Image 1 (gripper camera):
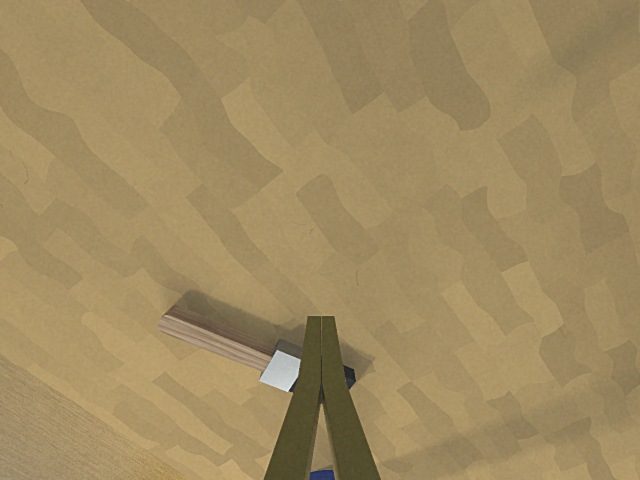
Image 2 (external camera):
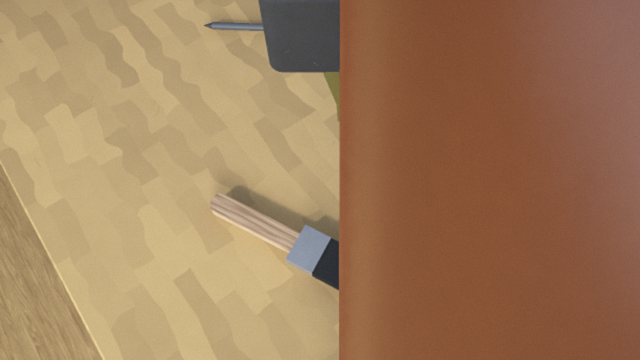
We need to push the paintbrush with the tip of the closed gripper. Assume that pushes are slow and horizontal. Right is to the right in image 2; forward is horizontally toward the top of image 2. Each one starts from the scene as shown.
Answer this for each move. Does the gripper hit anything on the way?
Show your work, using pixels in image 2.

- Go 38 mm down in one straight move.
Path of the gripper's tip: [344, 116] to [342, 139]
Height above the table: 76 mm to 38 mm
Nothing is in the way.
Answer: No

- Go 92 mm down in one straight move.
Path of the gripper's tip: [344, 116] to [340, 167]
Height above the table: 76 mm to -15 mm
After 77 mm, a finger hits the table at [346, 164].
Answer: Yes

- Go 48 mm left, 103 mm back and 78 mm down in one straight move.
Path of the gripper's tip: [344, 116] to [289, 261]
Height above the table: 76 mm to -1 mm
After 112 mm, a finger hits the paintbrush at [305, 241].
Answer: Yes
